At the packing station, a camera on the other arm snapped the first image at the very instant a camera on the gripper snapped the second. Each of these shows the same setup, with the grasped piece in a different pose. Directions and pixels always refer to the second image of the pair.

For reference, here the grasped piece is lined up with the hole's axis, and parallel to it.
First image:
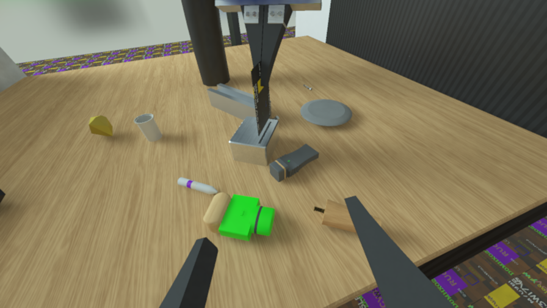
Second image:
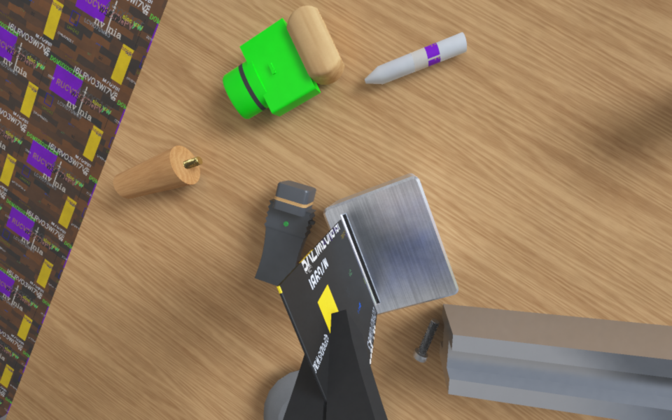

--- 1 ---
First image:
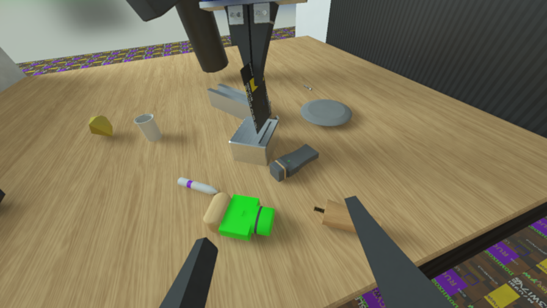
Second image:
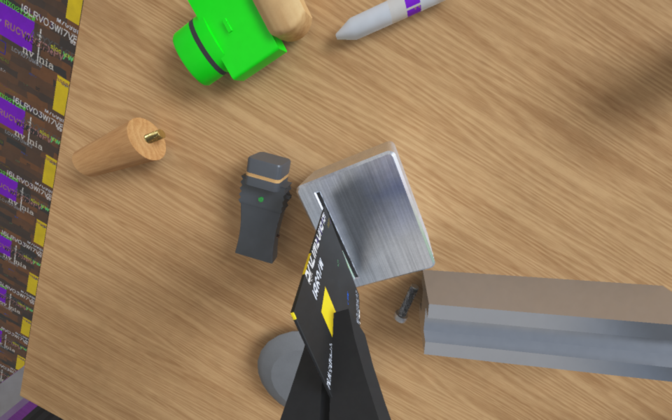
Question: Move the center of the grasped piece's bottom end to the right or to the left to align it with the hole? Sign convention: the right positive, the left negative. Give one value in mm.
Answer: -5
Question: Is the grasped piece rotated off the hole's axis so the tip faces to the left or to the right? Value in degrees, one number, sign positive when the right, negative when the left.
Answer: -5.6
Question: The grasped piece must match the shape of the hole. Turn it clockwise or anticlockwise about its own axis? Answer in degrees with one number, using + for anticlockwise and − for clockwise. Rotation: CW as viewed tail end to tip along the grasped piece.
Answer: 3.6
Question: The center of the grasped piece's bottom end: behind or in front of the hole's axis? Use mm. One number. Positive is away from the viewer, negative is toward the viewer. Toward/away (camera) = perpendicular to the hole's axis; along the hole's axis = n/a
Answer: 2
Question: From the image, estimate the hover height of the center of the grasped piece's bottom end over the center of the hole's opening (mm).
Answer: 11 mm

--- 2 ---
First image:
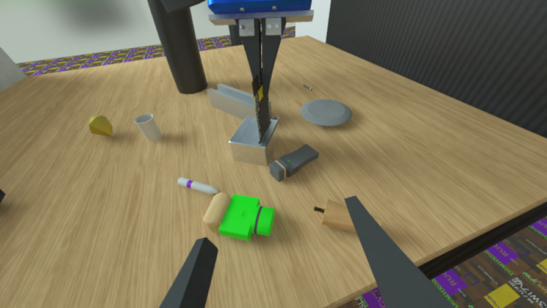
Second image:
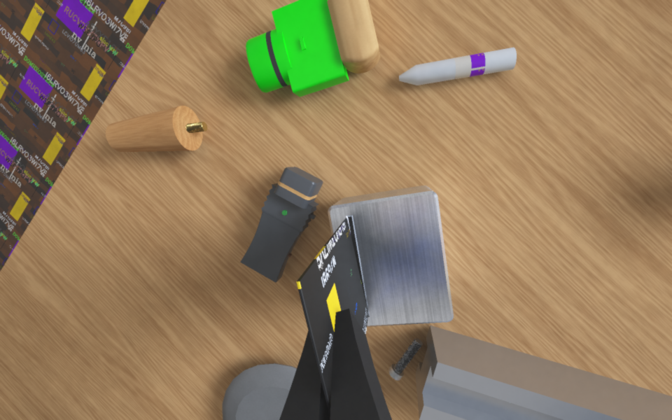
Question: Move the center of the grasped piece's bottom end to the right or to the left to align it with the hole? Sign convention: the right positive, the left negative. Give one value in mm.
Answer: 1
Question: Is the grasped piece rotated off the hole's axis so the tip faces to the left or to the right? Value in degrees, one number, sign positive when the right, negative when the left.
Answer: -1.3
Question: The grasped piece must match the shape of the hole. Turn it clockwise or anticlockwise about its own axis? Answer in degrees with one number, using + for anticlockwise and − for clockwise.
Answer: -2.7
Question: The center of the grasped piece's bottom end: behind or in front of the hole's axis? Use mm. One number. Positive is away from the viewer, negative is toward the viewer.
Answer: 0
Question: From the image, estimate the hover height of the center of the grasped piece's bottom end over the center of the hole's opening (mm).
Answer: 0 mm

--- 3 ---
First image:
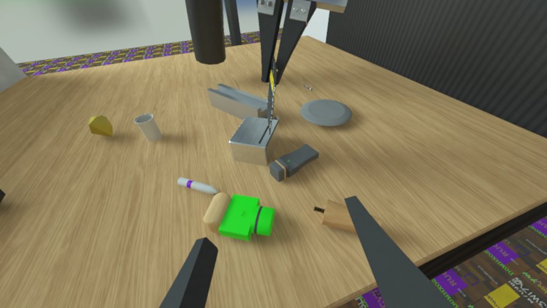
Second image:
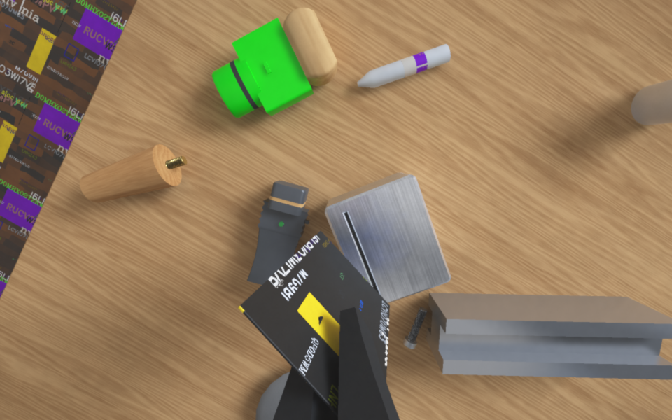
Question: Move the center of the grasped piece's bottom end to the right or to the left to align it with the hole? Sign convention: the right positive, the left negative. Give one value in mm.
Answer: 5
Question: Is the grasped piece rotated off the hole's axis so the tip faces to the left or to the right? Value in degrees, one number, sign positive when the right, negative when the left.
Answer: 9.9
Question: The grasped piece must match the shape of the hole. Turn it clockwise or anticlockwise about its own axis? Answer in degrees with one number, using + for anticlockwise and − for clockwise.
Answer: -22.2
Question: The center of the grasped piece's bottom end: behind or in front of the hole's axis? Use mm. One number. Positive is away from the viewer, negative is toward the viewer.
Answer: 0
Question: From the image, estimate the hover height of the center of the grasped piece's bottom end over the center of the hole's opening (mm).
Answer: 19 mm
